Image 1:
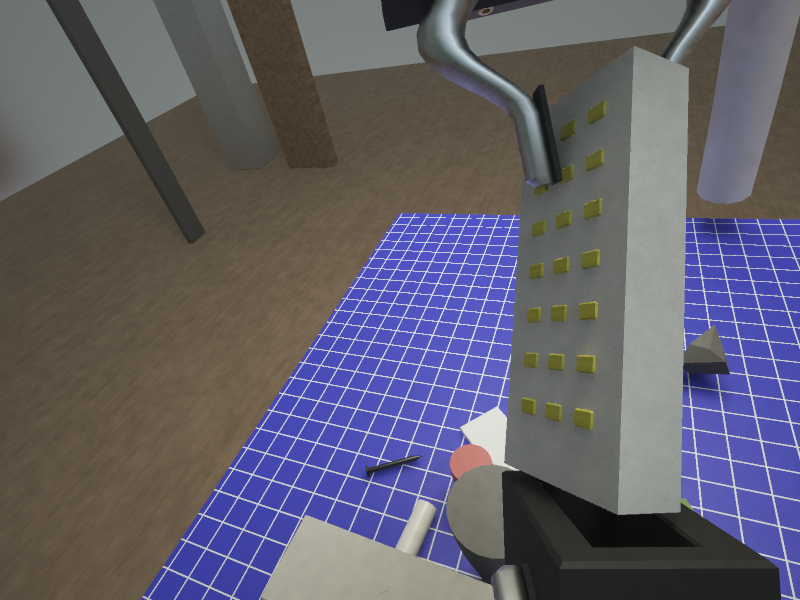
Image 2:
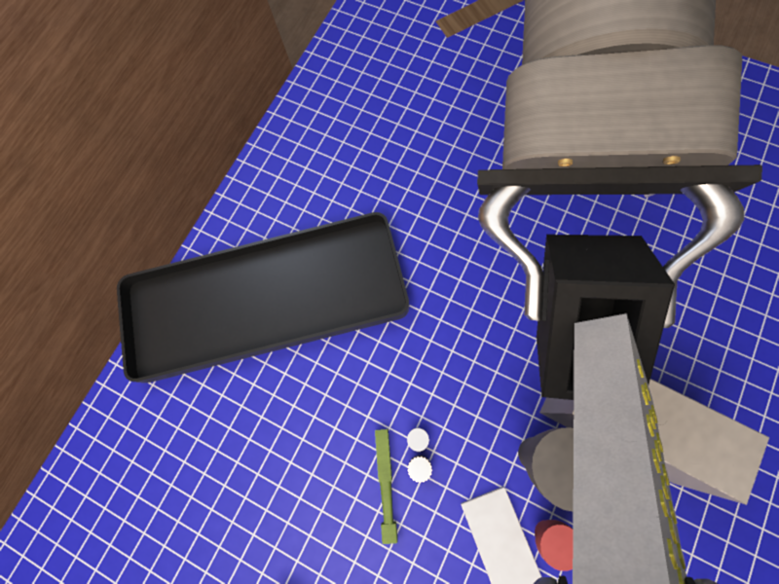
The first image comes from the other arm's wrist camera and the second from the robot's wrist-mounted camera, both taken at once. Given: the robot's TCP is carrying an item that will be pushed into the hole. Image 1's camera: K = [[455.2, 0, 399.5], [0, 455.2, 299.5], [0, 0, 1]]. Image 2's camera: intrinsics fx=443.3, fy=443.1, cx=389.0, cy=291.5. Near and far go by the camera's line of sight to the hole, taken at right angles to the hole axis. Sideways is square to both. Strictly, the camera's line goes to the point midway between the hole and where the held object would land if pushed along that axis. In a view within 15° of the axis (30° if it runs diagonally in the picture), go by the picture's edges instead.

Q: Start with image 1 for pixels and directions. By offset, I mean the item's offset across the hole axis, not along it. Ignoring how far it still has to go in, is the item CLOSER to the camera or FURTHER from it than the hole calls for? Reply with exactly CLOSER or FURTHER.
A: FURTHER
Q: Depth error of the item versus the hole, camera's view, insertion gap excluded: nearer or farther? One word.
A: farther
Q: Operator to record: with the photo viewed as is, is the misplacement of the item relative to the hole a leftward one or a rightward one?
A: Leftward
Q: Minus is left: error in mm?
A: -4 mm
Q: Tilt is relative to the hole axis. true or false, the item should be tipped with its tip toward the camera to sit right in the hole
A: false
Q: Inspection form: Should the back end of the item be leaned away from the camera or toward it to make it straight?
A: The back end should be leaned 5° toward the camera.
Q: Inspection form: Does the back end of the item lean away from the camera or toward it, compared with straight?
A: The back end leans 5° away from the camera.
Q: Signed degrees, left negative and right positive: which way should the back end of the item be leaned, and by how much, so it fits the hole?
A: -5°
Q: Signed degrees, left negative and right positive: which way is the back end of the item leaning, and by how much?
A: +5°
